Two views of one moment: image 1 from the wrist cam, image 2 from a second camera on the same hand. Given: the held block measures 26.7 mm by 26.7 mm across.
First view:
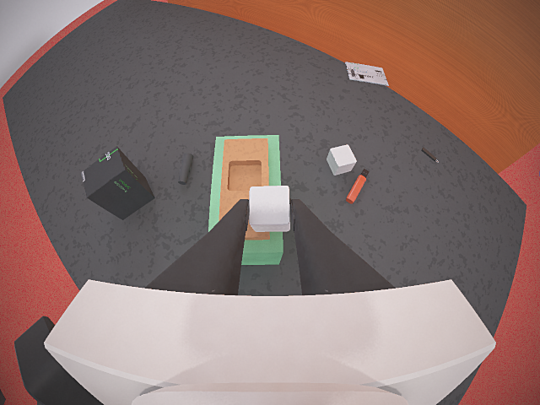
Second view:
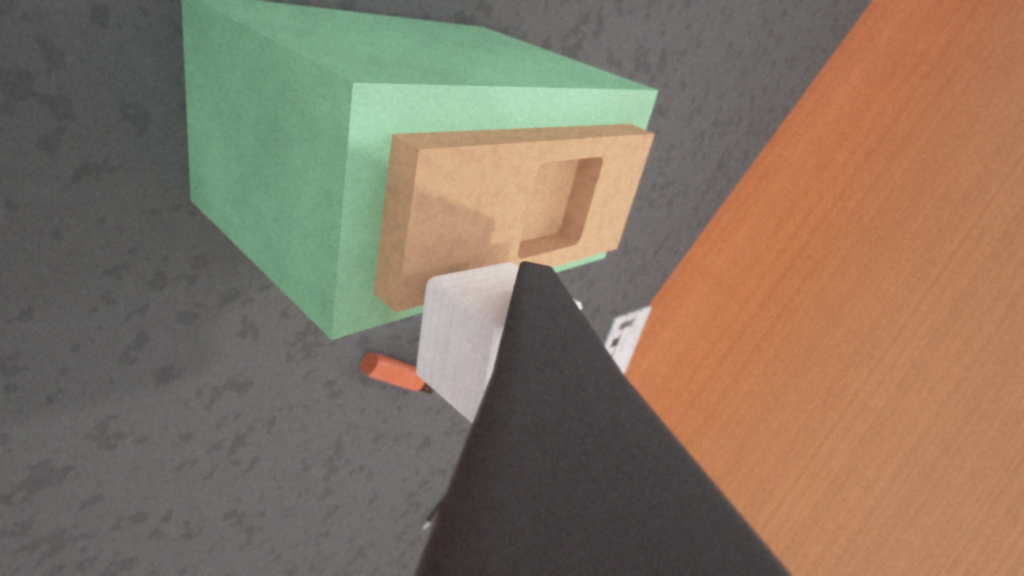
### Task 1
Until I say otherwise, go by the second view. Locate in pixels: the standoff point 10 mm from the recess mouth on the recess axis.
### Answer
[588, 222]

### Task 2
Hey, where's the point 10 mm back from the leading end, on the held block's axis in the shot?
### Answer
[490, 336]

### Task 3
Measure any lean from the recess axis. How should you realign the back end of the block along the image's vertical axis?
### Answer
Tilt it down

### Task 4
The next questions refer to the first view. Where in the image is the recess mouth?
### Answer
[244, 175]

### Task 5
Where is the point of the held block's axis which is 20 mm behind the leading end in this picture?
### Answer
[269, 206]

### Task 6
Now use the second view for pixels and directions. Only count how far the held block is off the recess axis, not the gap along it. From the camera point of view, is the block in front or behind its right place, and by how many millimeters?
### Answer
In front, 19.9 mm

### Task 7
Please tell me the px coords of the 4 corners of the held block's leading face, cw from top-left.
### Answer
[427, 278], [511, 262], [495, 349], [416, 374]

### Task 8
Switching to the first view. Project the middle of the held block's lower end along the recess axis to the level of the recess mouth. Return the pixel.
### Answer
[271, 217]

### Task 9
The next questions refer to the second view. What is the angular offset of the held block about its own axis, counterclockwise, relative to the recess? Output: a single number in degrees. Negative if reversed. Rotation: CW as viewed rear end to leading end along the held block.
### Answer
-1

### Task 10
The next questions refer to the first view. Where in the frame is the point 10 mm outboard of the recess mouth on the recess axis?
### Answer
[243, 169]

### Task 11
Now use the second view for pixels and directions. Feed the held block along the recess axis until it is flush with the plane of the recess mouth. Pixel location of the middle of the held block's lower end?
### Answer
[447, 303]

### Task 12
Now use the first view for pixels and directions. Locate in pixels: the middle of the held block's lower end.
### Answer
[271, 214]

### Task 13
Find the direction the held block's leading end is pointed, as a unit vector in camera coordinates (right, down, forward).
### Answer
[0.08, 0.30, 0.95]

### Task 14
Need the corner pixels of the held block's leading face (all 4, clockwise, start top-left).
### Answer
[255, 198], [288, 197], [289, 230], [254, 231]

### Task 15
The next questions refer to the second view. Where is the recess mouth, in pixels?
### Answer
[561, 207]

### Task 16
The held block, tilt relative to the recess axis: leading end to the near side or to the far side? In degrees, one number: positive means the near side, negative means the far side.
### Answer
-5

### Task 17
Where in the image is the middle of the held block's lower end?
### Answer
[464, 317]
